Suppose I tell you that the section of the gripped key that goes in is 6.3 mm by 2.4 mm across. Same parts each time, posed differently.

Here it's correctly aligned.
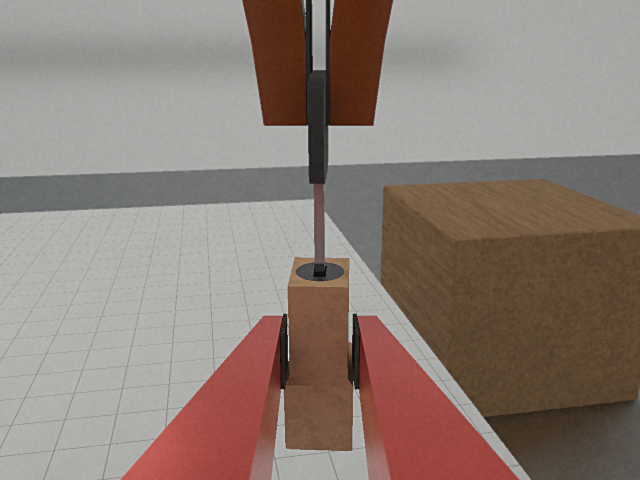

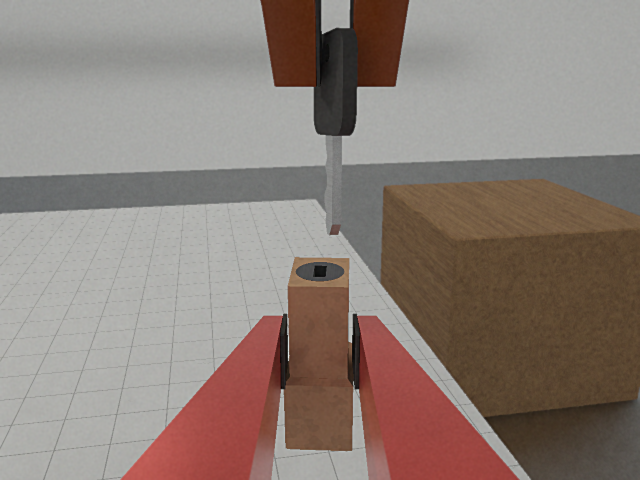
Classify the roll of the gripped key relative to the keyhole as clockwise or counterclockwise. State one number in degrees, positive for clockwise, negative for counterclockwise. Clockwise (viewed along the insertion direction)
-20
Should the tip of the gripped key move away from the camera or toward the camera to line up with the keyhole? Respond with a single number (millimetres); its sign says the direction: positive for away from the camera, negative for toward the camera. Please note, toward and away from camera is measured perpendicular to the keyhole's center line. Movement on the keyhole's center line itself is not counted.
-1.2
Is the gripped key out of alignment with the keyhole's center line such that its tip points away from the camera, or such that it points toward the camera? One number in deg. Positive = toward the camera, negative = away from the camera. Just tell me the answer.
9
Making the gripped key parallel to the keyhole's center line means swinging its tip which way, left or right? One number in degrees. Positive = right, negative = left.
0
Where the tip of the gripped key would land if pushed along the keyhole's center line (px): (332,269)

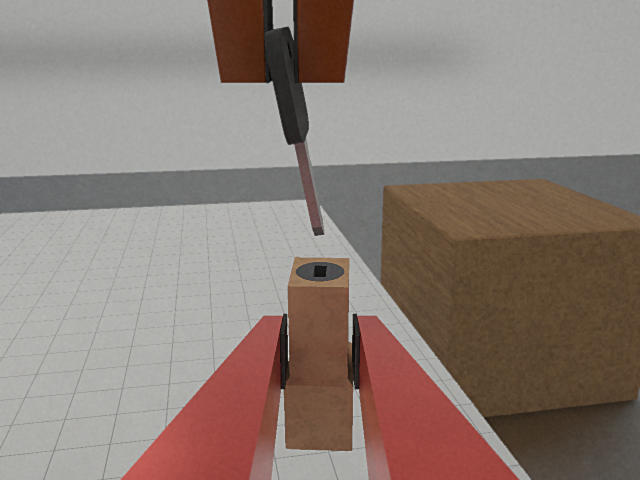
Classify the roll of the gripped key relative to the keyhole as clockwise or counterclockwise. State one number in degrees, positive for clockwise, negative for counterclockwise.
0
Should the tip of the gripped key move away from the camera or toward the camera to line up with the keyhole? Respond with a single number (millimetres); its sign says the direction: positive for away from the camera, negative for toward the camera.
1.8
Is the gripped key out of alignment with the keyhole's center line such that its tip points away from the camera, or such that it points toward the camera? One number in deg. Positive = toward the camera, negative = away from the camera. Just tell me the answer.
-1
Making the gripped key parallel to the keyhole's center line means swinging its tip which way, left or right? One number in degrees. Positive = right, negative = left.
-11
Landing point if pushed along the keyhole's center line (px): (320,274)

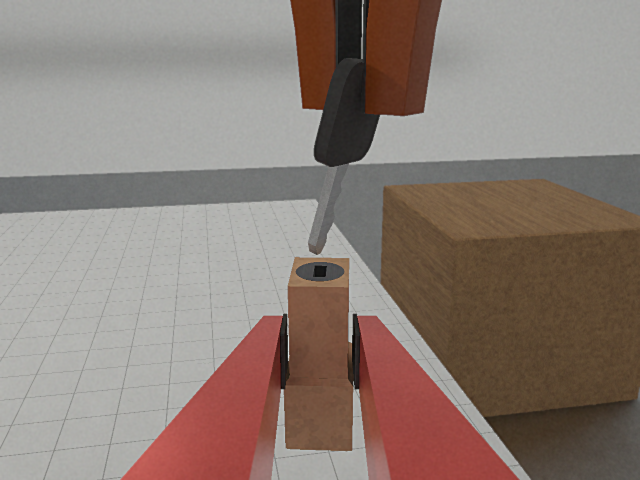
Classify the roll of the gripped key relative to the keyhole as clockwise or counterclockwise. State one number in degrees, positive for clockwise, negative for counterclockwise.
27
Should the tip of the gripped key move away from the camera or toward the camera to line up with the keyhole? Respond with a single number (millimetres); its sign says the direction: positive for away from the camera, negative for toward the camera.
-1.7
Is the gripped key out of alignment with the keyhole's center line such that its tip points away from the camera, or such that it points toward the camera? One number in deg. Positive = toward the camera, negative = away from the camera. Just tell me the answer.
-2
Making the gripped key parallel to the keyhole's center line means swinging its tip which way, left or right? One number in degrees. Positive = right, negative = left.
15
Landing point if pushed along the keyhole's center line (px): (315,268)

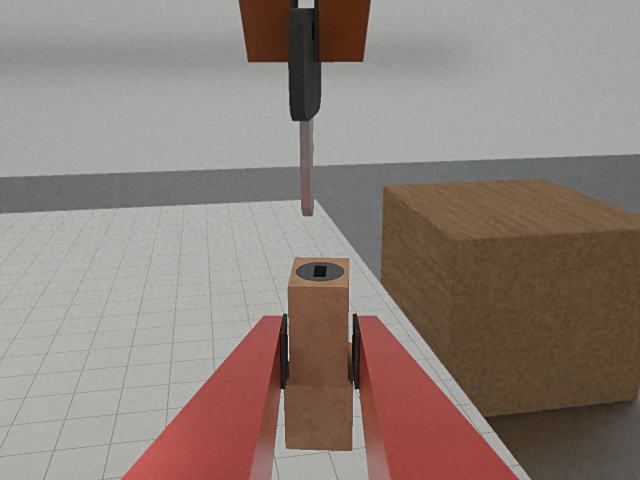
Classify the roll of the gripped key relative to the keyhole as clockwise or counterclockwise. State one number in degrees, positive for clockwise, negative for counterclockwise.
6
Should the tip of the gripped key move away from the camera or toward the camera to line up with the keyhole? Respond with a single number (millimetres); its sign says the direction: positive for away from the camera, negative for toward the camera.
-2.6
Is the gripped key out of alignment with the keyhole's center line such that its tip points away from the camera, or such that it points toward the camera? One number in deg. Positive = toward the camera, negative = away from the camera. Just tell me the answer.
0
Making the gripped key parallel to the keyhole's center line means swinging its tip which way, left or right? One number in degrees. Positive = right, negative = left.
0
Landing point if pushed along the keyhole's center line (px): (308,267)

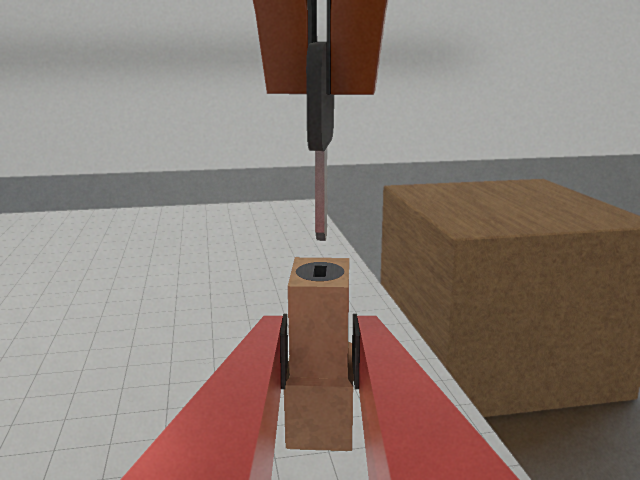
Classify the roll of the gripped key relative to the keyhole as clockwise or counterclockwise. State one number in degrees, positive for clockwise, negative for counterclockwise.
5
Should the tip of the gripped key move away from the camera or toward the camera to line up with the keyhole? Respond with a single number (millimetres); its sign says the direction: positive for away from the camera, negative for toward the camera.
-5.0
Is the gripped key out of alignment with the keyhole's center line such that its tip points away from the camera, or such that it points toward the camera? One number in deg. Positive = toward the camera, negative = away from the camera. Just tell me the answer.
1
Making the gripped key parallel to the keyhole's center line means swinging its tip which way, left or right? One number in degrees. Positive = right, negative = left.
0
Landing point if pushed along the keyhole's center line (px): (321,263)

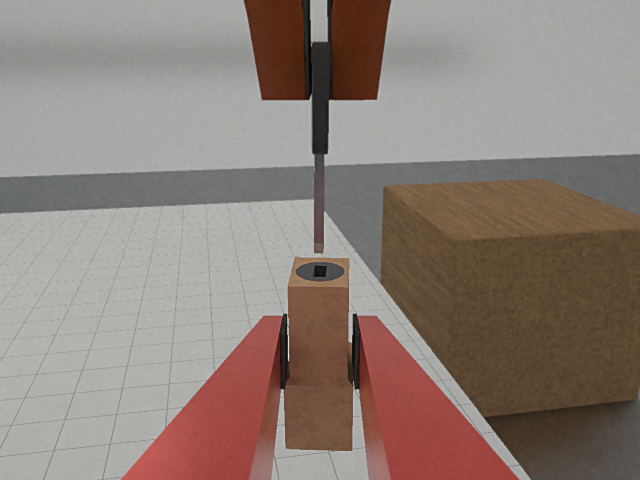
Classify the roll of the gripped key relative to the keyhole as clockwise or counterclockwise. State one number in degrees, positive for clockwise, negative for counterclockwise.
-5
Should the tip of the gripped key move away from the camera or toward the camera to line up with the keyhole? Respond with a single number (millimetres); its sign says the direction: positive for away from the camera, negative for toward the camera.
4.5
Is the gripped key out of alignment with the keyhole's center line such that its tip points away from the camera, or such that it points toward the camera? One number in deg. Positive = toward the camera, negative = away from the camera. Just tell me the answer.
6
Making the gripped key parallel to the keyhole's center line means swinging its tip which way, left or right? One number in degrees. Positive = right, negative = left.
1
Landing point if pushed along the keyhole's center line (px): (318,278)

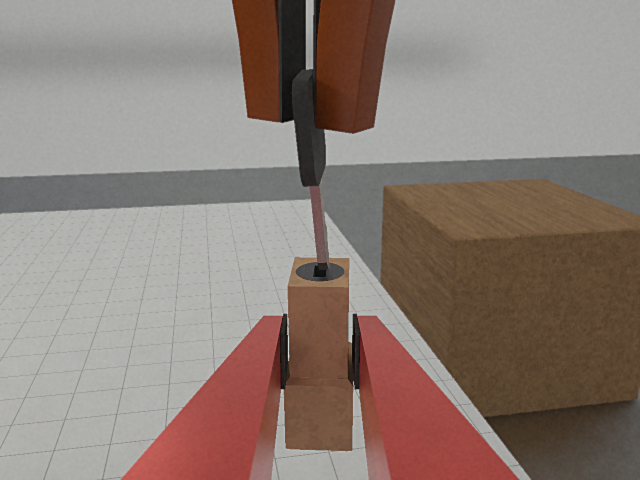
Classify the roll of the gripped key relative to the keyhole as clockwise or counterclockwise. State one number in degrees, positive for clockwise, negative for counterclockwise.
3
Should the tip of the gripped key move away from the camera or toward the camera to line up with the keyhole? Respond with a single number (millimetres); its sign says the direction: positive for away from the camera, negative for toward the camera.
-0.6
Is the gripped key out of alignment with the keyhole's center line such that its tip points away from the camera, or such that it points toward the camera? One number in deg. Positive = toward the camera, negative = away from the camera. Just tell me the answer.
-3
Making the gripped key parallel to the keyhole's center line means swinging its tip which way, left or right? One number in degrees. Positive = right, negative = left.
-5
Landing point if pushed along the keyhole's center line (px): (324,270)
